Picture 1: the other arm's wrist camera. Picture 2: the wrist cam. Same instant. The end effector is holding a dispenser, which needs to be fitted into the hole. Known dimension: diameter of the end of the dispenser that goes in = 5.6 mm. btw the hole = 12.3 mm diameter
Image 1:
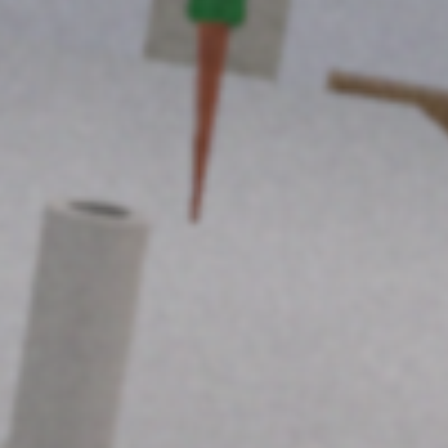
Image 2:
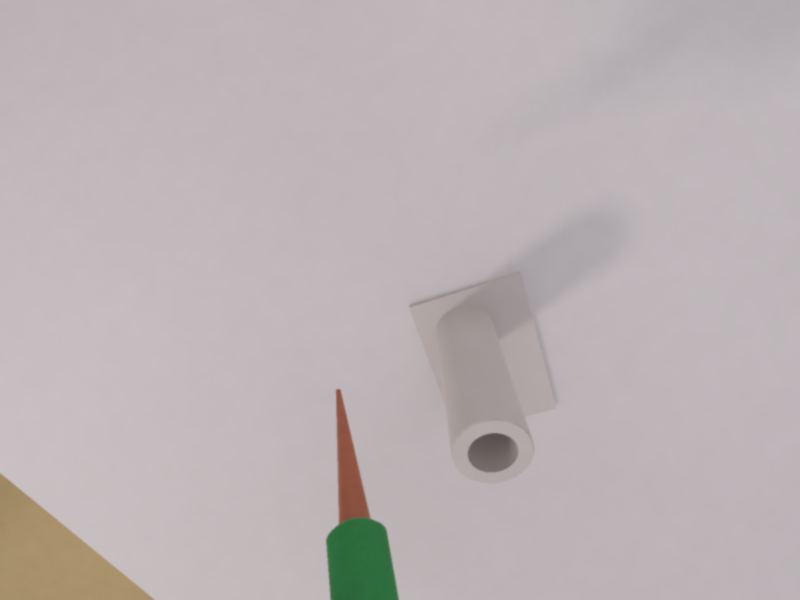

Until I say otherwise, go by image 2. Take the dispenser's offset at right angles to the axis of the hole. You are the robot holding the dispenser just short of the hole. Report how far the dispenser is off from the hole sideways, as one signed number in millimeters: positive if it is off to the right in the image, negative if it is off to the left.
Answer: -33.9 mm
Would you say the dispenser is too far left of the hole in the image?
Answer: Yes
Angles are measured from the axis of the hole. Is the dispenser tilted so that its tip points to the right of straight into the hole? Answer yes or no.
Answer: no
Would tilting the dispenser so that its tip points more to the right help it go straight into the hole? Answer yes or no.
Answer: yes
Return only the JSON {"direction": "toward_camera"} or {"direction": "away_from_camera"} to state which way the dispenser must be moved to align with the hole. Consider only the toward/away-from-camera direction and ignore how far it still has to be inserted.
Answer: {"direction": "away_from_camera"}
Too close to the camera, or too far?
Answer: Too close.
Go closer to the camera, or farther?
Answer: Farther.
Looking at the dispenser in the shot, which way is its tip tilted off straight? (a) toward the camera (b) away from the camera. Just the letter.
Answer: a
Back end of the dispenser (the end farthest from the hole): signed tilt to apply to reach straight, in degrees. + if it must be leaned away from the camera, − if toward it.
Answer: -10°
